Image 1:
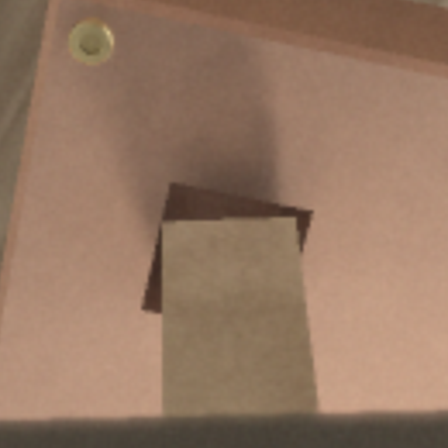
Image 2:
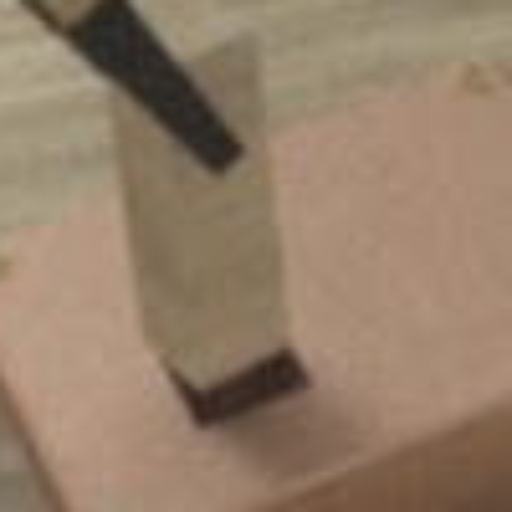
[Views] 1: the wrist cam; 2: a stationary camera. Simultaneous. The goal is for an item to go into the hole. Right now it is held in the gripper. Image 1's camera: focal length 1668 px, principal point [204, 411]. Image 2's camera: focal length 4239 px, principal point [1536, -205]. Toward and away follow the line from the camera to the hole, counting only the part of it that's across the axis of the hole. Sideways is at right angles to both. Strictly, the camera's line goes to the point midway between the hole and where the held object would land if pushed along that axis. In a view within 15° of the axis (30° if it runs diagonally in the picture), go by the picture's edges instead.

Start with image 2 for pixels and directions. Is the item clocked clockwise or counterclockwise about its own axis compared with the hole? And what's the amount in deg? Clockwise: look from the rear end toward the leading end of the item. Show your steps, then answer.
Across its leading end, its midline runs from [173, 366] to [259, 321]
Matched to the hole, that would run from [168, 359] to [265, 328]
So it's rolled about 14° counterclockwise
Final answer: counterclockwise, 14 deg

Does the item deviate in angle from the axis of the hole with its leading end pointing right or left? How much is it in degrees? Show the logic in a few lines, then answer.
Leading end at [216, 343]
50 mm back along its center line: [183, 78]
If it were straight, that would be at [152, 97]
The difference has a component of 34.6 px right
At about 7.42 px/mm, that's 34.6 / 7.42 = 4.7 mm
Its rear end leans asin(4.7 / 50) = 5° that way, so its leading end points left
Final answer: left, 5 deg

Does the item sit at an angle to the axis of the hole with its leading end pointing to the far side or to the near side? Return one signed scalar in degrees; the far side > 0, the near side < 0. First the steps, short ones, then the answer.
Leading end at [216, 343]
50 mm back along its center line: [183, 78]
If it were straight, that would be at [152, 97]
The difference has a component of 11.3 px to the far side
At about 4.57 px/mm, that's 11.3 / 4.57 = 2.5 mm
Its rear end leans asin(2.5 / 50) = 3° that way, so its leading end points to the near side
Final answer: -3

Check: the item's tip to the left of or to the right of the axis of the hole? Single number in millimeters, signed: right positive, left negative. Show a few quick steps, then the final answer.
Leading end at [216, 343], hole at [236, 370]
Gap along the axis ≈ 6.7 mm
Pushed straight in, it lands at [225, 375]
Its miss has a component of 11.8 px left
Scale that way ≈ 7.03 px/mm
Offset = 11.8 / 7.03 = 1.7 mm
Final answer: -1.7
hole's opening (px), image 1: [225, 261]
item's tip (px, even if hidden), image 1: [230, 273]
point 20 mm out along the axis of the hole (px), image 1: [229, 339]
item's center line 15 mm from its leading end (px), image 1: [234, 346]
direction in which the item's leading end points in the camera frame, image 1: [-0.02, -0.61, 0.80]
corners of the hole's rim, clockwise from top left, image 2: [158, 357], [272, 312], [314, 384], [198, 431]
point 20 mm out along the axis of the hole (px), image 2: [211, 276]
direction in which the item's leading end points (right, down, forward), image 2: [-0.08, 0.83, 0.56]
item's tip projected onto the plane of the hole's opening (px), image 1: [229, 249]

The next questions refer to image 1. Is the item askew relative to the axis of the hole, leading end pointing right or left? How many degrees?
0 deg

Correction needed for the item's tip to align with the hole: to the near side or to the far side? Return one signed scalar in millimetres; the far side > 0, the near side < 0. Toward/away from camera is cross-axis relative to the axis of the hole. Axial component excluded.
1.6

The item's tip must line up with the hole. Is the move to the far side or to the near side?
far side
